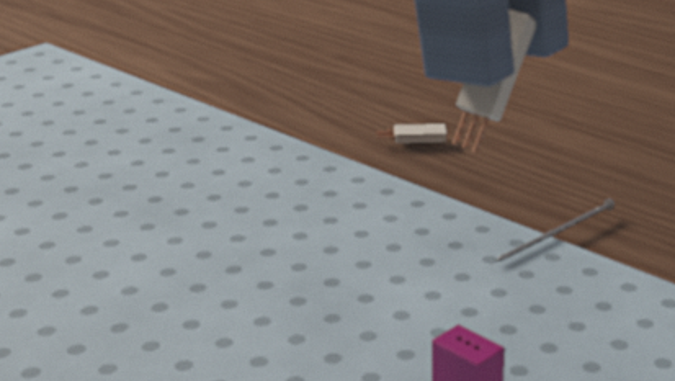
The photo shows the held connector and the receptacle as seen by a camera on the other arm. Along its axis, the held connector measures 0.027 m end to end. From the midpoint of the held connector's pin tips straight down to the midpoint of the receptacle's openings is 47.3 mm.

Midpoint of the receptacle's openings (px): (468, 342)
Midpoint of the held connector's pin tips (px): (464, 148)
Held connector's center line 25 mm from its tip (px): (511, 22)
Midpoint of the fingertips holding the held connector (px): (498, 61)
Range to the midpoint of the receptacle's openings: 23.2 cm
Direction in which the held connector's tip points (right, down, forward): [-0.36, 0.92, 0.17]
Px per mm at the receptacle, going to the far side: 2.5
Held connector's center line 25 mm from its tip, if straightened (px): (467, 18)
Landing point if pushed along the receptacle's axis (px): (460, 348)
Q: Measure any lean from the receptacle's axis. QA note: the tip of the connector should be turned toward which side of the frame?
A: Right
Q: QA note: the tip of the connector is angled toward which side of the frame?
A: Left
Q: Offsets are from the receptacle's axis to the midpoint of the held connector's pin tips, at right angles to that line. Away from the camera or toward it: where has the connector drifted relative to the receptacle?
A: Toward it
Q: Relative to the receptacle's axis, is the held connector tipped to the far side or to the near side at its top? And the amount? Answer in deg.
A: Far side, 26.7°
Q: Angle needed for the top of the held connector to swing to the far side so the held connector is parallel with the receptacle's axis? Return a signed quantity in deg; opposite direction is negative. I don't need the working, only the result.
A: -26.7
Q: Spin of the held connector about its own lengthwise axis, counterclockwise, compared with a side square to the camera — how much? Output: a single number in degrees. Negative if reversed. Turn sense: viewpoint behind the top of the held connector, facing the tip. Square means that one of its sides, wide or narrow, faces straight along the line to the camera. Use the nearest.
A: -35.6
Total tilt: 32.7°
